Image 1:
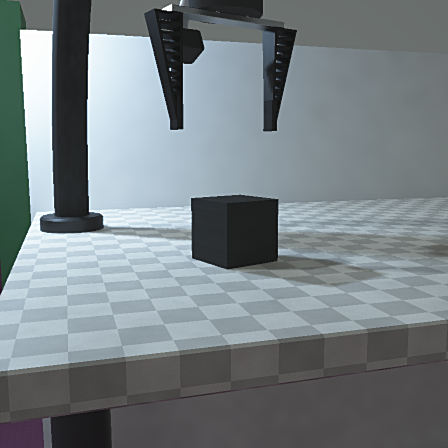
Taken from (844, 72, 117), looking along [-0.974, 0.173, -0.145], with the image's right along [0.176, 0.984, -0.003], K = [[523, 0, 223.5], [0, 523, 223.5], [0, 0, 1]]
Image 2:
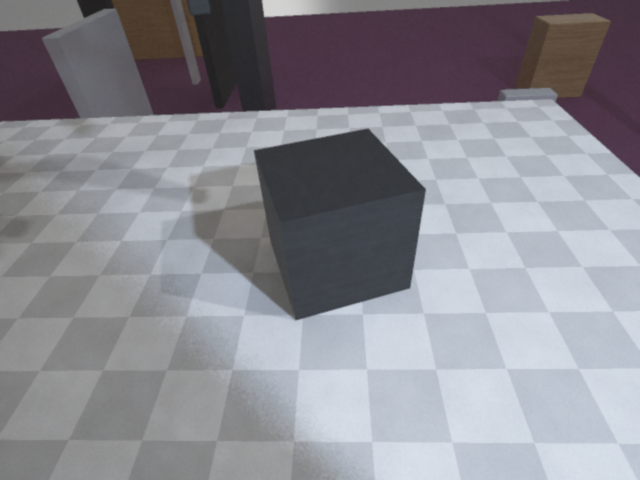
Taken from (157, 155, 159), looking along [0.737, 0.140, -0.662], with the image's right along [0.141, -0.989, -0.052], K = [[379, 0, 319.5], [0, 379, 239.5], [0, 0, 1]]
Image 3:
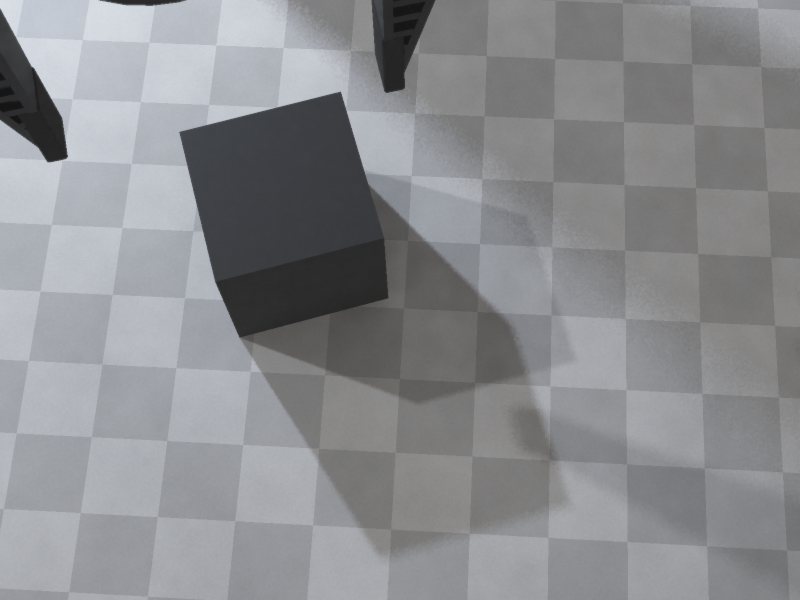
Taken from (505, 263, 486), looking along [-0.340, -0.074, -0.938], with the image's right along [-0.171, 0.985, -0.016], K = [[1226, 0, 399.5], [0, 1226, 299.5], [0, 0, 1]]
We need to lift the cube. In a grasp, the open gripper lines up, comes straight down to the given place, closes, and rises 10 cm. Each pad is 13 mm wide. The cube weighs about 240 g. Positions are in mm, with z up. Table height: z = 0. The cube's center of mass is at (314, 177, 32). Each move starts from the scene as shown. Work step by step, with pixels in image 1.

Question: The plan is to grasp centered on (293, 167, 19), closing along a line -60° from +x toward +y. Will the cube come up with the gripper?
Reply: Open fingertips: (181, 244) and (256, 233)
Their height above the table: 19 mm
Way in: clear.
The fingers overlap it by 46 mm from their tips.
Width at the pads: 65 mm
Once gripped, the pads press on it head-on.
Weight: about 240 g
Center of mass: (234, 229), 23 mm horizontally from the middle of where it's gripped
The pads can hold that.
Answer: Yes.

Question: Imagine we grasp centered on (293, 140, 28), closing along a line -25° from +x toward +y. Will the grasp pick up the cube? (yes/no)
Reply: Open fingertips: (180, 240) and (209, 224)
Their height above the table: 28 mm
Way in: clear.
The fingers overlap it by 37 mm from their tips.
They meet a corner or a slope.
That's too steep for friction to hold.
Answer: no

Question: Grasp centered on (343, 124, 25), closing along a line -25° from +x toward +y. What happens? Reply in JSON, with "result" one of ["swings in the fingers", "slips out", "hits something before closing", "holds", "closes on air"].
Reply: Open fingertips: (168, 253) and (202, 234)
Their height above the table: 25 mm
Way in: a finger hits the cube at (199, 197).
Answer: {"result": "hits something before closing"}

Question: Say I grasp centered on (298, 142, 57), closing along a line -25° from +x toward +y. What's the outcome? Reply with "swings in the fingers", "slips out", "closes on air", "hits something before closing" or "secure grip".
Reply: Open fingertips: (183, 210) and (212, 199)
Their height above the table: 57 mm
Way in: clear.
The fingers overlap it by 7 mm from their tips.
They meet a corner or a slope.
That's too steep for friction to hold.
Answer: slips out
